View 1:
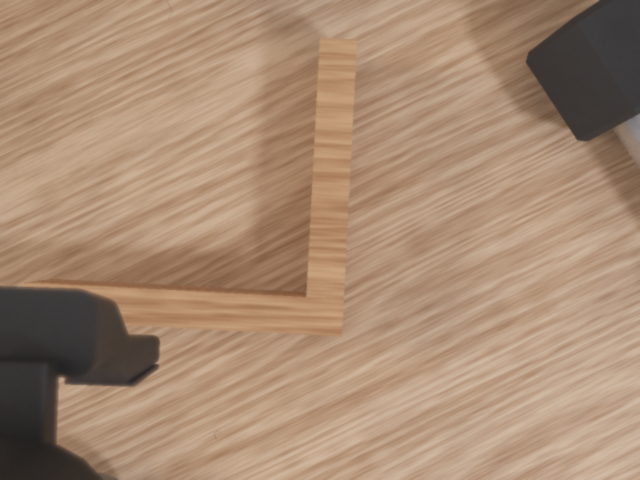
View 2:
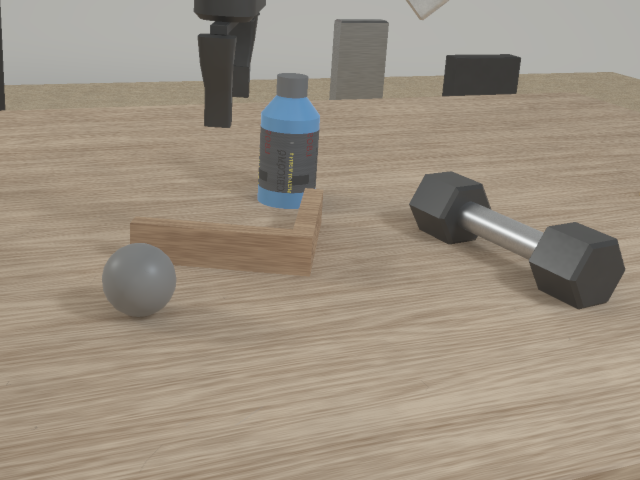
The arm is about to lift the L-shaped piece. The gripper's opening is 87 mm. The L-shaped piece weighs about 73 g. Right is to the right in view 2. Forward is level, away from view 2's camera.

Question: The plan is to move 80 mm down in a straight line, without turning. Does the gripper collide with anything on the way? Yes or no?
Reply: No
